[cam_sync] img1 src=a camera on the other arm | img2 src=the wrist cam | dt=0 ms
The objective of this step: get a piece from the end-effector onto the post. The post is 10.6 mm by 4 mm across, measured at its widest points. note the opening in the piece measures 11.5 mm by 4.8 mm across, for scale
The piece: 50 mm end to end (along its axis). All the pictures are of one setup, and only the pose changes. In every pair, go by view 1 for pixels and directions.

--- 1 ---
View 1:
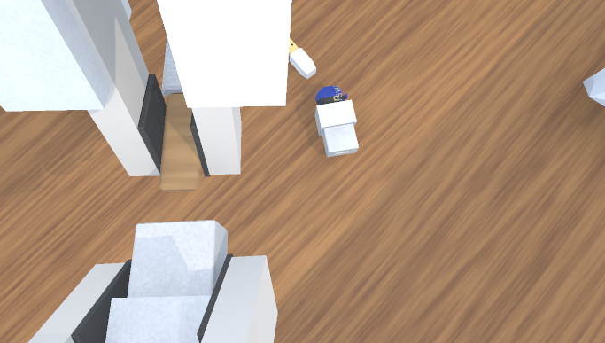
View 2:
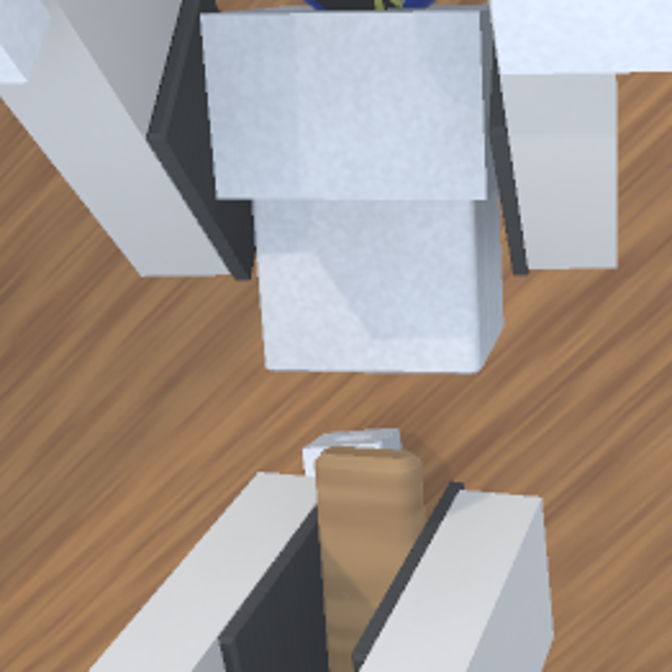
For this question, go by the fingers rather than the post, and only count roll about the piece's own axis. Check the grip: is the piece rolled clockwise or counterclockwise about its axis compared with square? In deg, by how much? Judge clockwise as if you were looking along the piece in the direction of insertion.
Clockwise, 5°

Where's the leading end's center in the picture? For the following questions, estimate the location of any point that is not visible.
(184, 227)

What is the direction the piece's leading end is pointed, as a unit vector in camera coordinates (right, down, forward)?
[-0.02, -0.91, 0.42]

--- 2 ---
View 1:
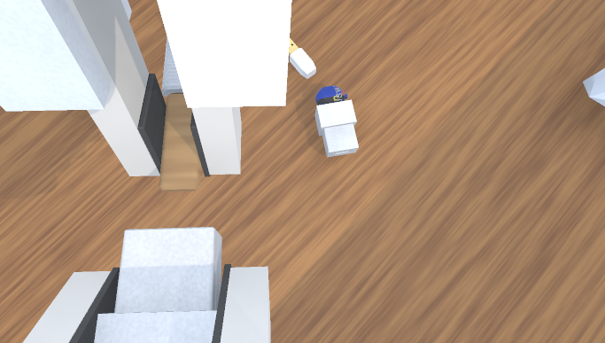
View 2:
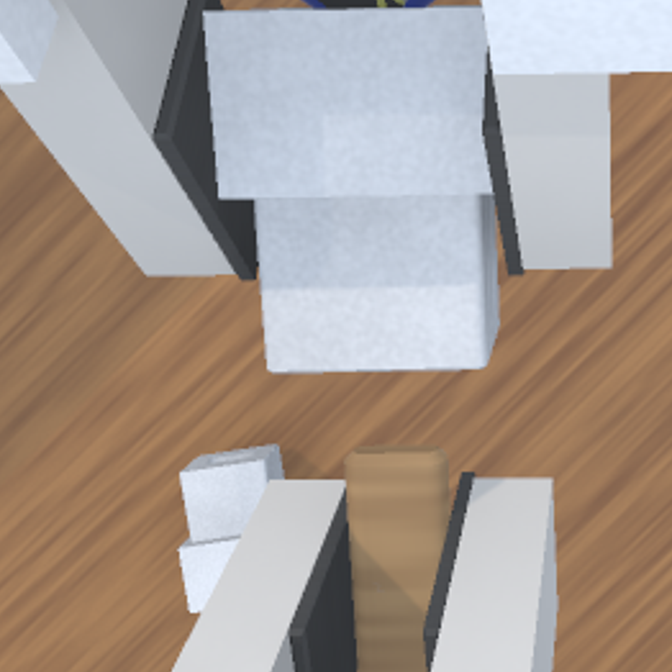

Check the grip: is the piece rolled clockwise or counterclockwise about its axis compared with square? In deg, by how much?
0°

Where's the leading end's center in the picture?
(176, 233)

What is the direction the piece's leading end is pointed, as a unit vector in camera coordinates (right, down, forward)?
[-0.03, -0.91, 0.40]
